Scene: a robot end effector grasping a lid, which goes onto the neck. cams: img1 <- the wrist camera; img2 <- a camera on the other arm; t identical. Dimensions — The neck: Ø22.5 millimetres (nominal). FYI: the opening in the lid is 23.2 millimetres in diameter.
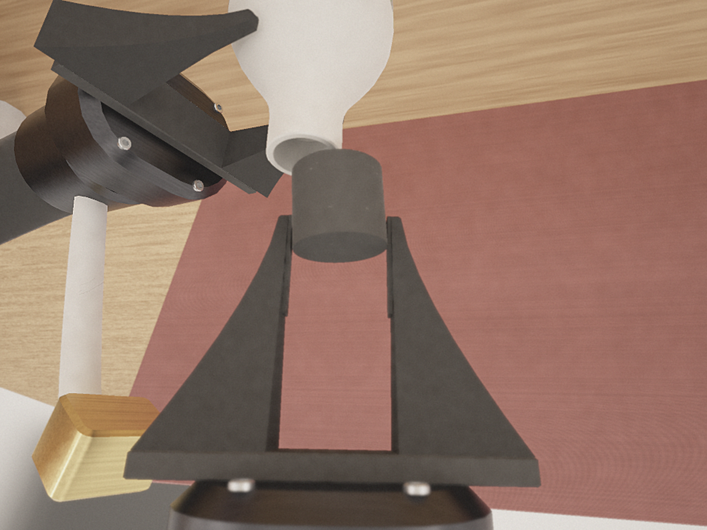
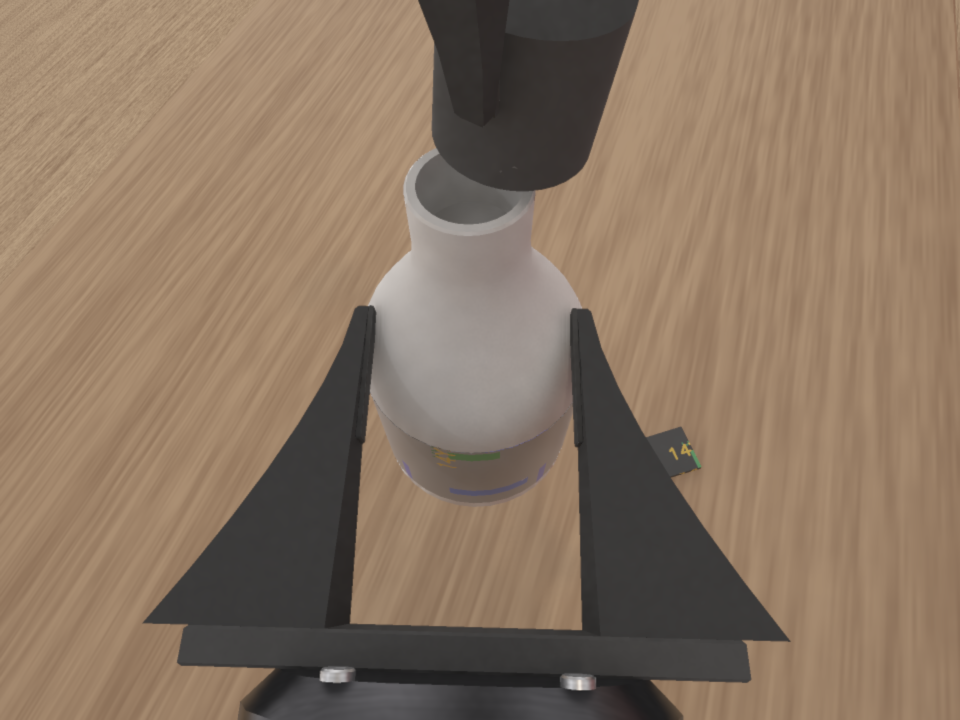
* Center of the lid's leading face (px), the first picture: (336, 172)
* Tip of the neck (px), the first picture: (304, 157)
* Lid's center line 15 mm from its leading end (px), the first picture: (339, 219)
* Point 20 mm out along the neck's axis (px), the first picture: (300, 216)
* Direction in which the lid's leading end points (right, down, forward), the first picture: [-0.05, -0.96, 0.27]
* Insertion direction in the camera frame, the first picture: [0.02, -0.94, 0.35]
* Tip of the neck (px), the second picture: (469, 183)
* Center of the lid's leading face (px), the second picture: (511, 135)
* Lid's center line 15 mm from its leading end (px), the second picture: (526, 48)
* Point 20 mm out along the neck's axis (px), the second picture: (466, 72)
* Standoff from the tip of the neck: 3.9 mm
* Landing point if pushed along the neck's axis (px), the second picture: (510, 154)
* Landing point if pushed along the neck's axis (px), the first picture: (337, 162)
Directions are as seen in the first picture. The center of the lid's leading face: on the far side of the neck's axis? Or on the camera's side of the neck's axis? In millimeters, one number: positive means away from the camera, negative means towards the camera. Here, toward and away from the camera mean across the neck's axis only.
1.1
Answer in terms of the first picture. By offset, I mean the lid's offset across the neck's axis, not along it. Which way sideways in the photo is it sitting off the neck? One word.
right
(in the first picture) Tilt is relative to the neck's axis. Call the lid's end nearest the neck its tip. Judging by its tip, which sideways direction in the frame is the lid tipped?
Left
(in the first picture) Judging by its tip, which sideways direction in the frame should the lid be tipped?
Right
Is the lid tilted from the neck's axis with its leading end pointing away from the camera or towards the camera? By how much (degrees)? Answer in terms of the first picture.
4° towards
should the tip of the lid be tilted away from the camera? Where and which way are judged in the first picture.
yes
